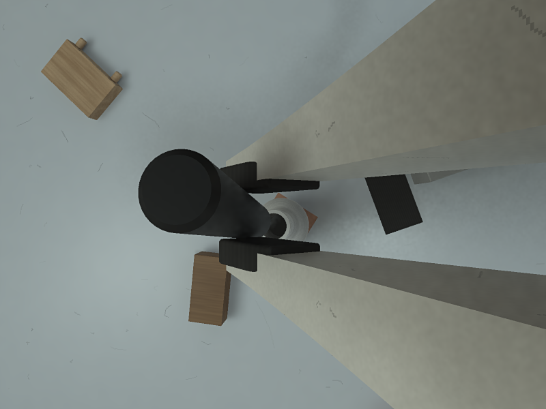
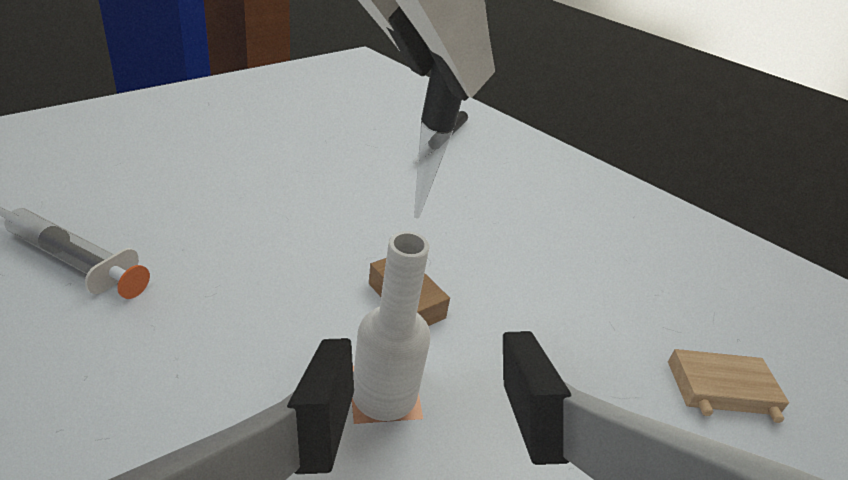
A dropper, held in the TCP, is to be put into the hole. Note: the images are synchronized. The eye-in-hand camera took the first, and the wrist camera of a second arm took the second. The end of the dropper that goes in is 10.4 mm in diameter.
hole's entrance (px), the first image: (273, 226)
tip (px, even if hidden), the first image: (266, 226)
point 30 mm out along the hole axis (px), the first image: (265, 227)
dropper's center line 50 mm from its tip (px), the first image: (246, 218)
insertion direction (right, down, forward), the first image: [0.09, 0.04, 1.00]
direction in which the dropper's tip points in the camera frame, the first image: [0.09, 0.10, 0.99]
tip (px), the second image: (416, 216)
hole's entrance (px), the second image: (409, 243)
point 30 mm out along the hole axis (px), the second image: (420, 175)
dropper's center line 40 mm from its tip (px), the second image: (438, 118)
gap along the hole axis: 12 mm
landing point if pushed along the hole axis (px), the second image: (412, 242)
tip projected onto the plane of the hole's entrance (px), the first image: (269, 226)

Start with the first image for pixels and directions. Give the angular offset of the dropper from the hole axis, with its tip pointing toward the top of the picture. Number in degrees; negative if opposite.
-3

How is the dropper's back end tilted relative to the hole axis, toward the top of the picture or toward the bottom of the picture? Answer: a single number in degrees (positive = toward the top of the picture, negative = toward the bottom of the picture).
3

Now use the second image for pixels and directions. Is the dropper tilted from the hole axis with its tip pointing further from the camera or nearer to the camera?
further

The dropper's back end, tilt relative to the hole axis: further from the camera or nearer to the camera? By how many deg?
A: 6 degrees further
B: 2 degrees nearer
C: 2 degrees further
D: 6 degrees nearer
B
